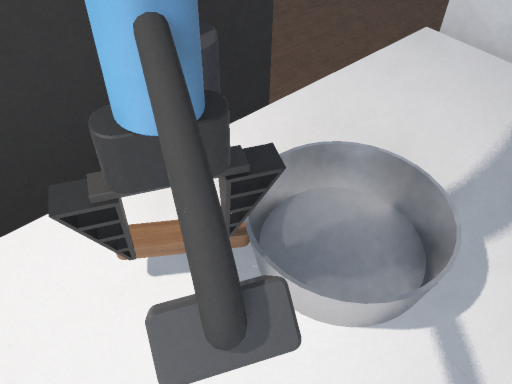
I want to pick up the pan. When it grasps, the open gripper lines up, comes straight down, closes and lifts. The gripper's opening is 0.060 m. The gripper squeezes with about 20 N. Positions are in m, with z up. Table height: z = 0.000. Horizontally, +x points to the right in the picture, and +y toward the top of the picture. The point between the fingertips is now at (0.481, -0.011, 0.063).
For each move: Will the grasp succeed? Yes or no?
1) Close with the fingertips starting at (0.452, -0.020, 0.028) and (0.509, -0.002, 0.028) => No
